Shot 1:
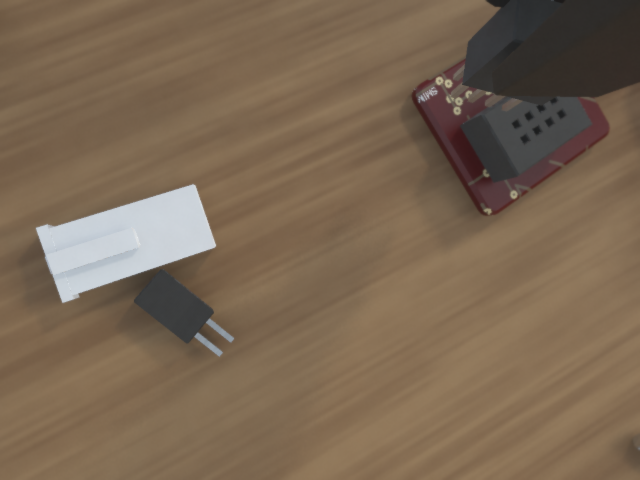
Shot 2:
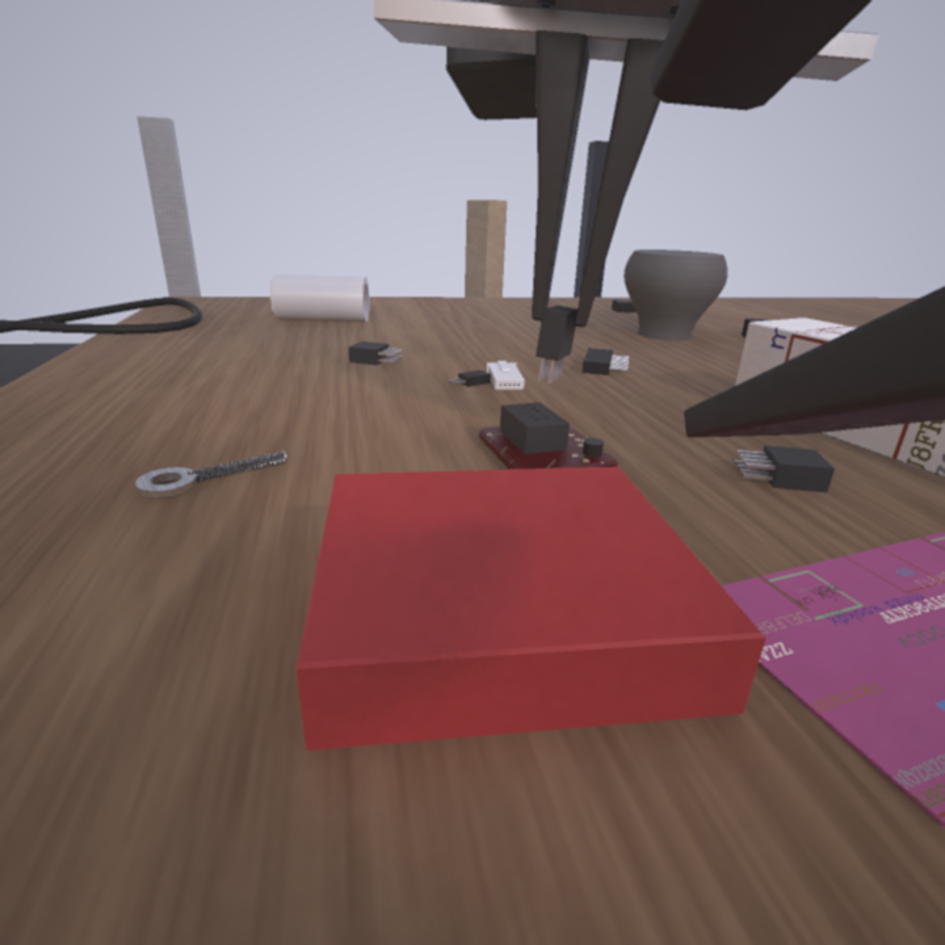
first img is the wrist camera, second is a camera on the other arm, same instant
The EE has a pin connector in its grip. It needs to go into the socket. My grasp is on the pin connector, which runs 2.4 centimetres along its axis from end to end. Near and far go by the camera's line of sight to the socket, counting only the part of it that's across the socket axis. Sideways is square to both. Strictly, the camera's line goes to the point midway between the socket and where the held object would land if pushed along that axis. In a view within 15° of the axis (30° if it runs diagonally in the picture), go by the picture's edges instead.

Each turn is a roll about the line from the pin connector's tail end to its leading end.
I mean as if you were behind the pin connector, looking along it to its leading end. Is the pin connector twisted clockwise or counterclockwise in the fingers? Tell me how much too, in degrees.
Clockwise, 13°
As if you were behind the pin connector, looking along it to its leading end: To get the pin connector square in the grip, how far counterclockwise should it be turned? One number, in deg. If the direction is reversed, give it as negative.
13
